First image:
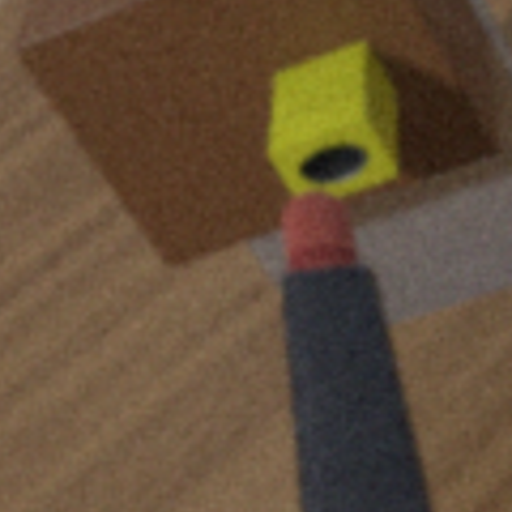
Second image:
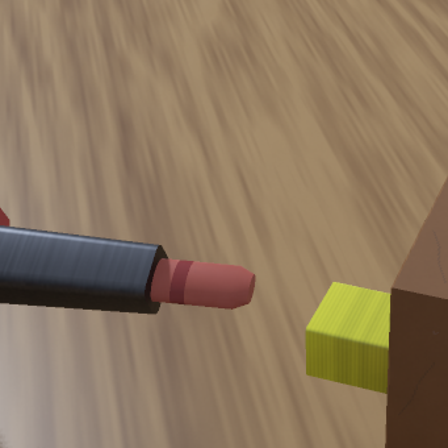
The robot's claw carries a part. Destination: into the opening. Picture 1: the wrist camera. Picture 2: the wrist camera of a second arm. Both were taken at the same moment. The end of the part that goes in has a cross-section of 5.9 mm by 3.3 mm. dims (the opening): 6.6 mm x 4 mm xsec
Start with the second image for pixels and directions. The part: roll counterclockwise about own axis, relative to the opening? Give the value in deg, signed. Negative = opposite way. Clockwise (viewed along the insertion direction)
-24
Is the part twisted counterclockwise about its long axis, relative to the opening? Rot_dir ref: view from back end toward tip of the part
No
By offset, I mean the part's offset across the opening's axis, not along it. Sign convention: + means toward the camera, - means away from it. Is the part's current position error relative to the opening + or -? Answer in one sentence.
The error is +.
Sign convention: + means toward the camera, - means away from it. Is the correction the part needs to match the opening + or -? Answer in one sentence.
The correction is -.
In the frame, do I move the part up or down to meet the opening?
down
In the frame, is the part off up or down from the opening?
up
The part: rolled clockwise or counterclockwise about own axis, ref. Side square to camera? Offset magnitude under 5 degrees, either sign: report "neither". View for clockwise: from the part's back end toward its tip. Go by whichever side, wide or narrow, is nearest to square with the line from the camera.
Counterclockwise
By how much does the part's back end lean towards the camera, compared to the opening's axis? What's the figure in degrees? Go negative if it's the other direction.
5
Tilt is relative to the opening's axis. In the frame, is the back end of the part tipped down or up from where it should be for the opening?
down
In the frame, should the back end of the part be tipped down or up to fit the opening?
up
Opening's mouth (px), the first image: (333, 164)
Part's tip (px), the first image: (313, 200)
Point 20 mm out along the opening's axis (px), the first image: (329, 318)
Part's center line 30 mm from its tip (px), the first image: (357, 467)
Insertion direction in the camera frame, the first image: [0.06, -0.51, 0.86]
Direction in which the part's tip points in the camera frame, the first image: [-0.08, -0.48, 0.87]
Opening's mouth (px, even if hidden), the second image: (320, 327)
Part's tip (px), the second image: (251, 288)
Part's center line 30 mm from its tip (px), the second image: (24, 266)
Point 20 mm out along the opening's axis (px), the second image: (174, 295)
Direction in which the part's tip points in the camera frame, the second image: [0.99, 0.09, -0.13]
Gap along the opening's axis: 9.1 mm
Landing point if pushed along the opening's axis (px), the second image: (320, 303)
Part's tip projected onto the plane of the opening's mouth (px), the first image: (315, 135)
